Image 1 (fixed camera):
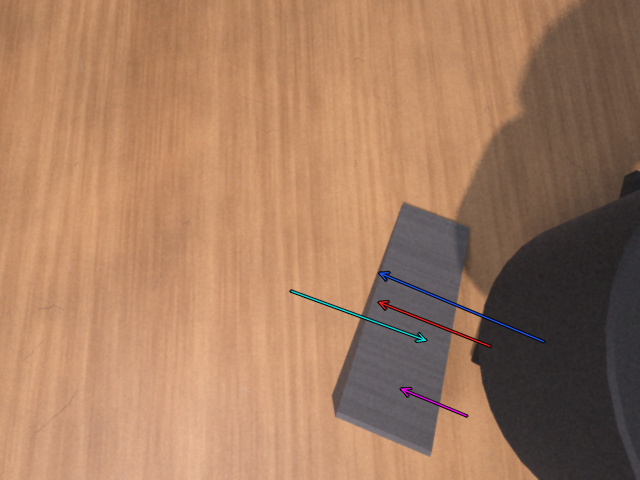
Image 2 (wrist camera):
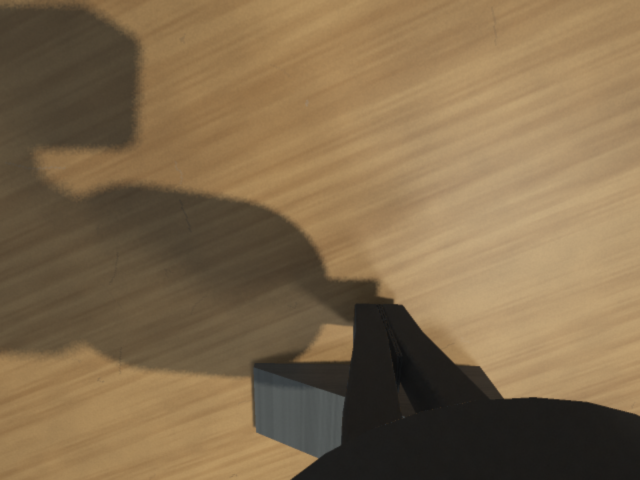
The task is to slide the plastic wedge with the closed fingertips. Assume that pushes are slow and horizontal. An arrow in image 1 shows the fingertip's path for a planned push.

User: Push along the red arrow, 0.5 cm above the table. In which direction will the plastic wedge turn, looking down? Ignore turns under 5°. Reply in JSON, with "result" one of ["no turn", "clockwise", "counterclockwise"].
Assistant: {"result": "counterclockwise"}
